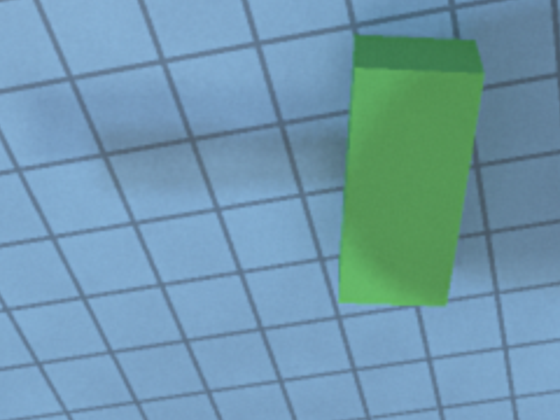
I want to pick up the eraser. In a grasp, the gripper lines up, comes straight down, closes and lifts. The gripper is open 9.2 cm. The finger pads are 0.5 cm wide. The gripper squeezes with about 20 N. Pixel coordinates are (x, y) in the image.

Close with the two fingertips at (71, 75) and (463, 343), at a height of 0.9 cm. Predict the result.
A finger catches its edge, and pushes it aside.
